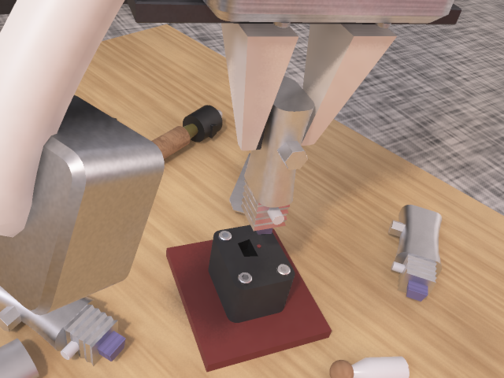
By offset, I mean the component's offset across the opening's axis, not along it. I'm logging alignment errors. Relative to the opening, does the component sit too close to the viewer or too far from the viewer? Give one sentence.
It sits too close to the viewer.

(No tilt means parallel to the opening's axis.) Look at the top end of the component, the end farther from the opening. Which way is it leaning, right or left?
Left

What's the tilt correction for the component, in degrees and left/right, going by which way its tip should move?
2.1° left

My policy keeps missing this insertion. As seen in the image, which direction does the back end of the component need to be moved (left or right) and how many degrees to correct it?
Right, 2.1 degrees

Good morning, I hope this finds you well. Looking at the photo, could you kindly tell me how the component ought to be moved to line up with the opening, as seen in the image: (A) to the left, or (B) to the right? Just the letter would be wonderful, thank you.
A
